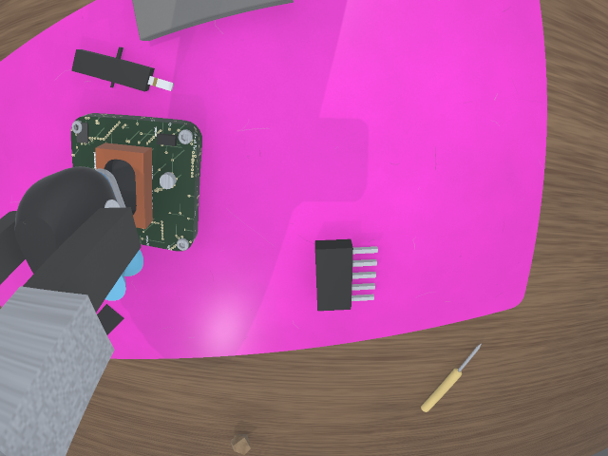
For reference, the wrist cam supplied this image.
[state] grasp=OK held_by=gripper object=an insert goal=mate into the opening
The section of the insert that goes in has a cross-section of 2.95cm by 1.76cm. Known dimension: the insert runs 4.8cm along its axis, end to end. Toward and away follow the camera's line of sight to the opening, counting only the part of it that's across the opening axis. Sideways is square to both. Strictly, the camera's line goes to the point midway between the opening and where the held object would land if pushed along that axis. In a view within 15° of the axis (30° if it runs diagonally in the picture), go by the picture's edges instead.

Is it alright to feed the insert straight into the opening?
Not yet. Roll the insert 21° clockwise, as seen from its rear end. Then guide it straight in.

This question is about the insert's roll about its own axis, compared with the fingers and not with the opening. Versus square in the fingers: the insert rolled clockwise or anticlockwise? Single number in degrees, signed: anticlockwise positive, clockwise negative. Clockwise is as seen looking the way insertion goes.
+10
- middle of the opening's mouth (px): (119, 189)
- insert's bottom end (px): (107, 199)
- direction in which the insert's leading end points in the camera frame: [0.00, -0.44, 0.90]
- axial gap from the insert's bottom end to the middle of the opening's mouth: 12.2 mm
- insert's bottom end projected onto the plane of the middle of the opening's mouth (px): (119, 189)
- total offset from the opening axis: 0.1 mm
